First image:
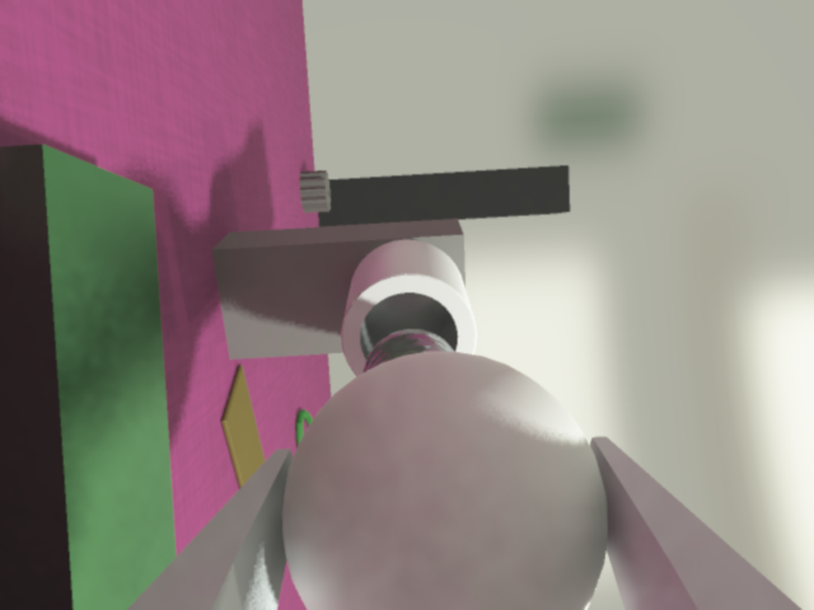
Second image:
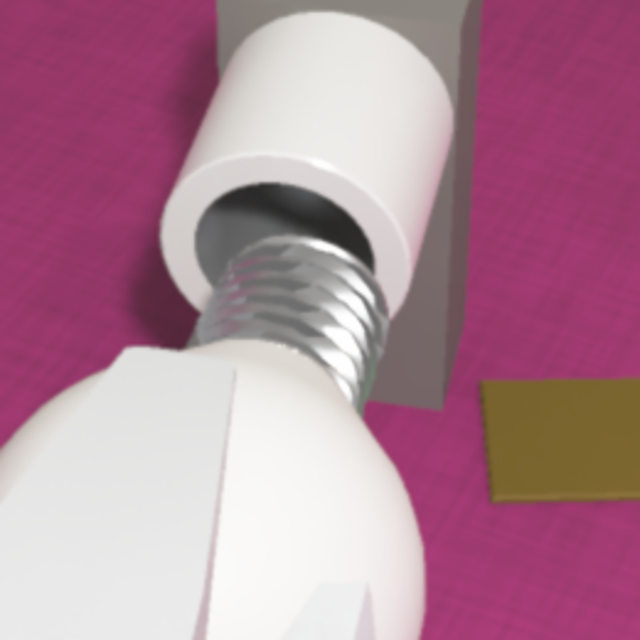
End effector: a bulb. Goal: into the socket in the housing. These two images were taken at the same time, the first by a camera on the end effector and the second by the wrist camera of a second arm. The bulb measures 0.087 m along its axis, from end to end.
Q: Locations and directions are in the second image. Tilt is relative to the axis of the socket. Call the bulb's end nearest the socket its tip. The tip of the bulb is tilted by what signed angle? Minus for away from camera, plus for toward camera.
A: -4.2°

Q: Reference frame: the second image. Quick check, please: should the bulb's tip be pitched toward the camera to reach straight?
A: Yes

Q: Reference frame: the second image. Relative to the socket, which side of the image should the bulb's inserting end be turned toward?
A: Left

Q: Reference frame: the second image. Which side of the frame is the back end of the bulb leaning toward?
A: Left

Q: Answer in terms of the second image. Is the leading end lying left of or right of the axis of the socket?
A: right

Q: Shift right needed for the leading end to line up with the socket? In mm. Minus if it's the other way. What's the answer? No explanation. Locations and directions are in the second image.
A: -5.0
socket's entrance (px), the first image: (409, 338)
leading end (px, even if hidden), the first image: (411, 372)
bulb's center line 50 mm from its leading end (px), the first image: (436, 480)
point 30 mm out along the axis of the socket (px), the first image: (411, 388)
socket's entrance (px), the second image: (284, 256)
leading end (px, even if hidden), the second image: (304, 305)
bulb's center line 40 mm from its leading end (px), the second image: (231, 486)
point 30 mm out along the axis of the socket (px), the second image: (234, 394)
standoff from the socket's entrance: 10.3 mm
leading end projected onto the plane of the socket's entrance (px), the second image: (319, 260)
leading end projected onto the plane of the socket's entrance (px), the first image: (410, 356)

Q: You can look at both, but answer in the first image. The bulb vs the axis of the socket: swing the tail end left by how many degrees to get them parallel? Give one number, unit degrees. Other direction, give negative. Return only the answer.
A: 4.5

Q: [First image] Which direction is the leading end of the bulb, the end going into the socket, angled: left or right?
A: left

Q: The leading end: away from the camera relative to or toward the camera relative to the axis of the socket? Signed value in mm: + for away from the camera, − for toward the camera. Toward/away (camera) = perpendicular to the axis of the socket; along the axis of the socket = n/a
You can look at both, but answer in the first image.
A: 5.2
